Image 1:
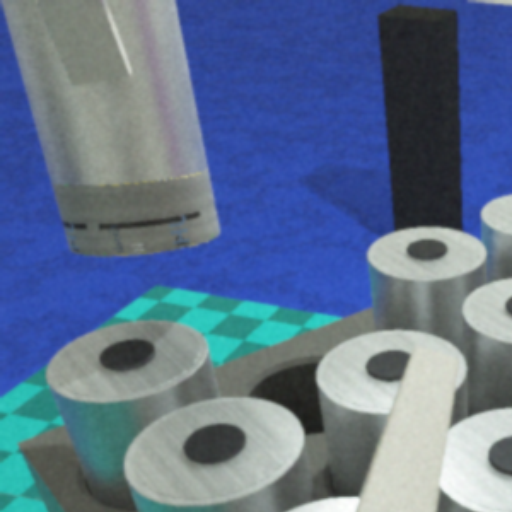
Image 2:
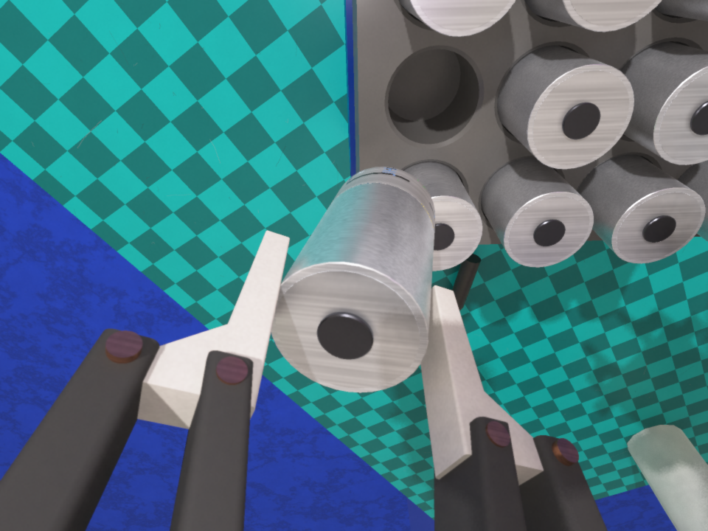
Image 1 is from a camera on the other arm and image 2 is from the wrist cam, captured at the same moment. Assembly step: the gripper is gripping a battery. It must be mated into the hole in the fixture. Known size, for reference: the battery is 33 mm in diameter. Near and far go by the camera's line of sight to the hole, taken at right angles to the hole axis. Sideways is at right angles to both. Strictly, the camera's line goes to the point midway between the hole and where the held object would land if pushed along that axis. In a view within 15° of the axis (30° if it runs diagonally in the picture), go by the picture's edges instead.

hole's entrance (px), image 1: (310, 392)
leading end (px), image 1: (147, 241)
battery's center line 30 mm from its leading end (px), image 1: (116, 107)
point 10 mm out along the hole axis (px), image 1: (305, 362)
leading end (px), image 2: (383, 216)
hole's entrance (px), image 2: (434, 100)
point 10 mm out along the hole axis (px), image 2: (439, 108)
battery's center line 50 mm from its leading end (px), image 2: (355, 303)
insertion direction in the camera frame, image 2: [-0.03, -0.59, 0.81]
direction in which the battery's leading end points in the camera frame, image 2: [0.19, -0.50, 0.85]
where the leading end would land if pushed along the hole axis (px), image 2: (374, 164)
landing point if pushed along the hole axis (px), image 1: (188, 390)

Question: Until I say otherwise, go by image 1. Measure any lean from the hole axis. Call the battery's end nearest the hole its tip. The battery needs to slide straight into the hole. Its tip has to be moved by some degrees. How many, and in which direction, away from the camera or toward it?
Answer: 13.5 degrees, away from the camera.

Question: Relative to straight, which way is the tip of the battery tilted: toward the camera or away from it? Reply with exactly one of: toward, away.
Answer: toward

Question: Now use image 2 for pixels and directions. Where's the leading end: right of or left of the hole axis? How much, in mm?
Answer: left, 29.7 mm
